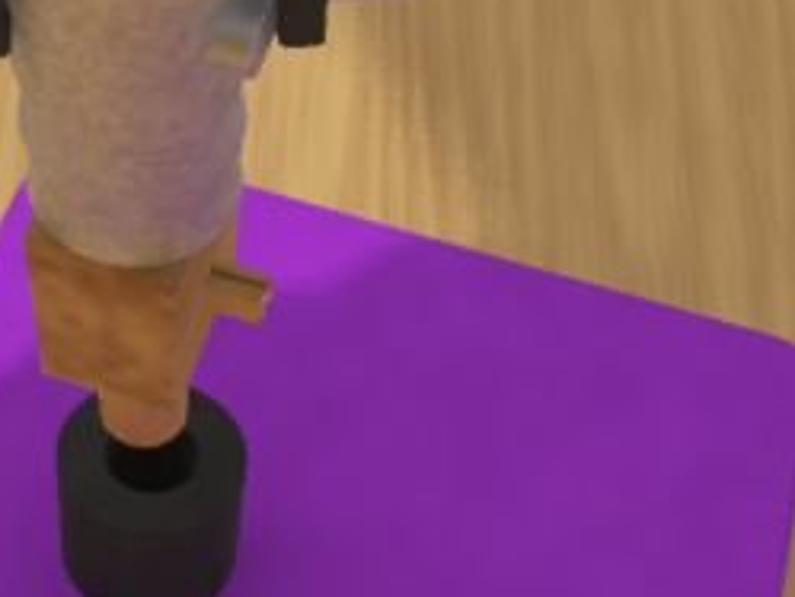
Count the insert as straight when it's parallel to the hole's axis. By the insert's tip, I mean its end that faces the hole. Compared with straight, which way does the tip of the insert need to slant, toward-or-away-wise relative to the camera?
Toward the camera

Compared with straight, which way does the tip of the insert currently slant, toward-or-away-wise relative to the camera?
Away from the camera

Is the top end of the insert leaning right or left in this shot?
Left.

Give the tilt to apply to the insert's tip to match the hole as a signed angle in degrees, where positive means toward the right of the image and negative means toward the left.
-2°

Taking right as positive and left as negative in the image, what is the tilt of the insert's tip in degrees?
2°
